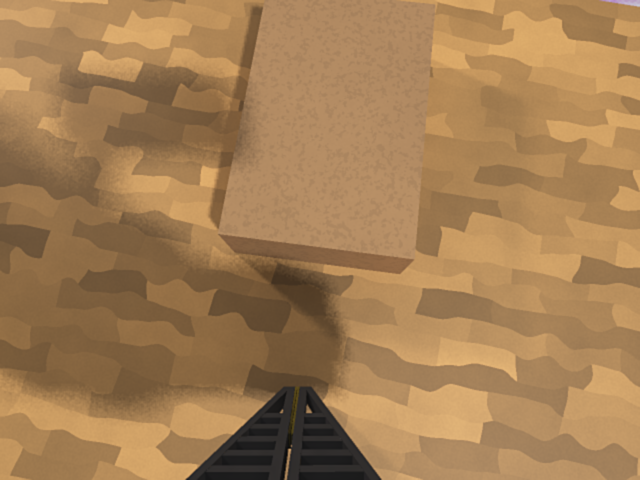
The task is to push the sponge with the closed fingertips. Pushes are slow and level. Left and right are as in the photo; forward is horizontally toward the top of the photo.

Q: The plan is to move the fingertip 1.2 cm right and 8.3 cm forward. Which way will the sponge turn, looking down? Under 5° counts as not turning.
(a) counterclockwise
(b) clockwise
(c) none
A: c
